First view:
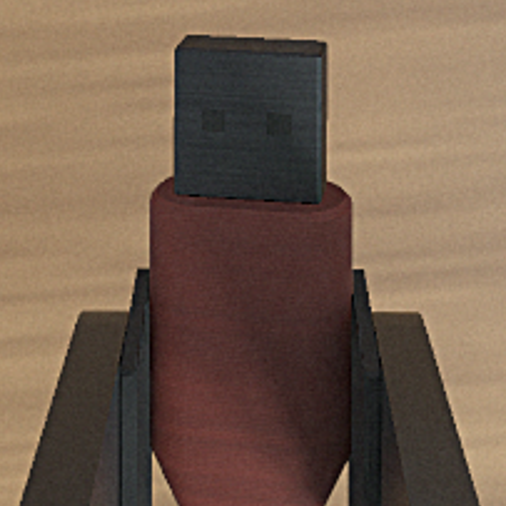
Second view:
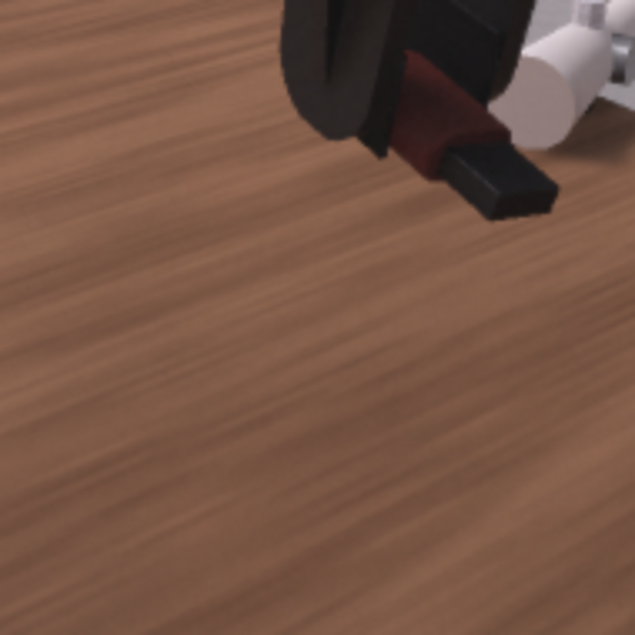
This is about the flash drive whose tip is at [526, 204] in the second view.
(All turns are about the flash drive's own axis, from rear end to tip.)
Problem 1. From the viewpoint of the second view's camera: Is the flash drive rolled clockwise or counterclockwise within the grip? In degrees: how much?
9° clockwise
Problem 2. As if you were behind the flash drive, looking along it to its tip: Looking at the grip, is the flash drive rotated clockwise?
no
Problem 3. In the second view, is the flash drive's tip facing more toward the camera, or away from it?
toward
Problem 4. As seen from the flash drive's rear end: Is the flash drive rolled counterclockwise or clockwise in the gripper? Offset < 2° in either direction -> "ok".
counterclockwise
